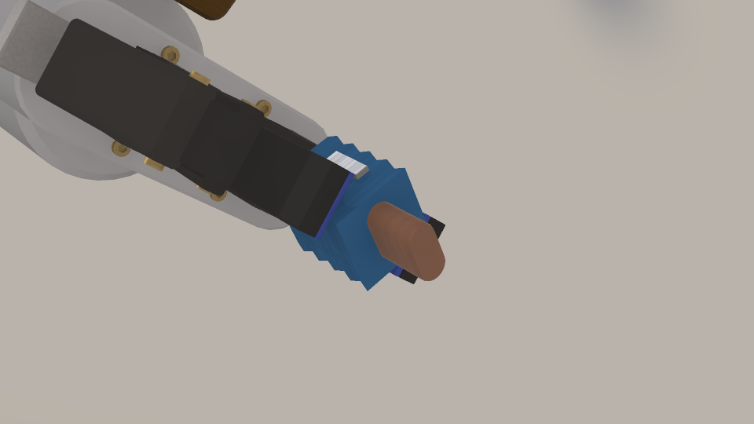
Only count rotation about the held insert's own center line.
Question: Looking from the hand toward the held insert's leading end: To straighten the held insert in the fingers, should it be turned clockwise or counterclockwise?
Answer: Clockwise
